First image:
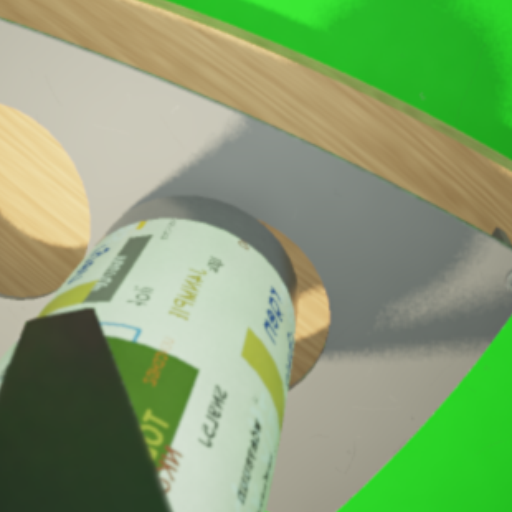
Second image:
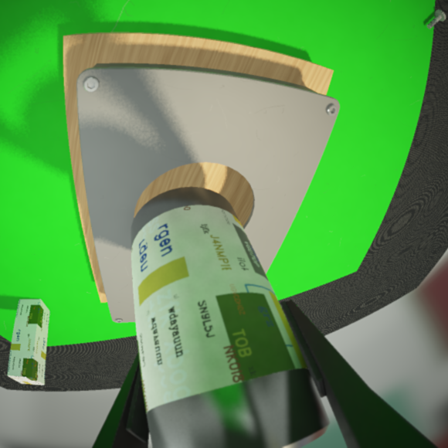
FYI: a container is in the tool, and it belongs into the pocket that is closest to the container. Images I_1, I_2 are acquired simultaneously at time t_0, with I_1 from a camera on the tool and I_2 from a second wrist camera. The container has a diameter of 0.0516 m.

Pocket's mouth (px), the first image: (212, 317)
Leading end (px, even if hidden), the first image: (193, 291)
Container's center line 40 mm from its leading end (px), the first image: (146, 398)
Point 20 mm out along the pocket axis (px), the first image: (191, 365)
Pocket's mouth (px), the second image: (196, 216)
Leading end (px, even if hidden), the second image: (183, 229)
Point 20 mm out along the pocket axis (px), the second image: (205, 247)
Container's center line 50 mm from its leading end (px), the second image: (208, 320)
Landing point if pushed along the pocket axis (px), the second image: (183, 227)
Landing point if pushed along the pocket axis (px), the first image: (195, 288)

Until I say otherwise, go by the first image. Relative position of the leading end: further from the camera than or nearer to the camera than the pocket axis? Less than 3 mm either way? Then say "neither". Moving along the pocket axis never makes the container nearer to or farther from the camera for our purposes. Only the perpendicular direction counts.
Nearer

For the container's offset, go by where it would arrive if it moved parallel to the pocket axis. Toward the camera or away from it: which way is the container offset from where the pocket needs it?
Toward

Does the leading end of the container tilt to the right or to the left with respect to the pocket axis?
Left

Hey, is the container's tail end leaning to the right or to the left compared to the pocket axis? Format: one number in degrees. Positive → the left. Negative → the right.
-2

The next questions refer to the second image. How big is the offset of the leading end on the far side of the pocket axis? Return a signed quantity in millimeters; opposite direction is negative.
5.1
